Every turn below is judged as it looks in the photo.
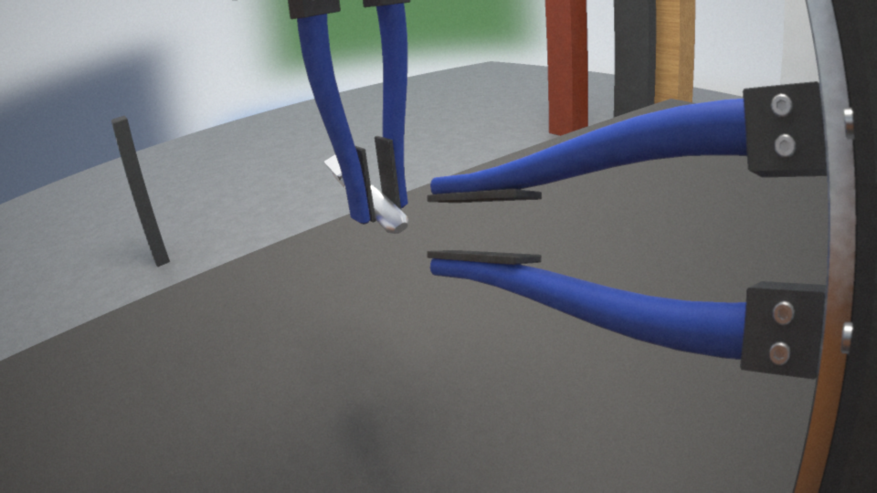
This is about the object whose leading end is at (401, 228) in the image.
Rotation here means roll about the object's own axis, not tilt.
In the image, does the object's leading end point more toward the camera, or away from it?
Toward
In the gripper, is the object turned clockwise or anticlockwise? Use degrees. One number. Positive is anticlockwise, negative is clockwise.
19
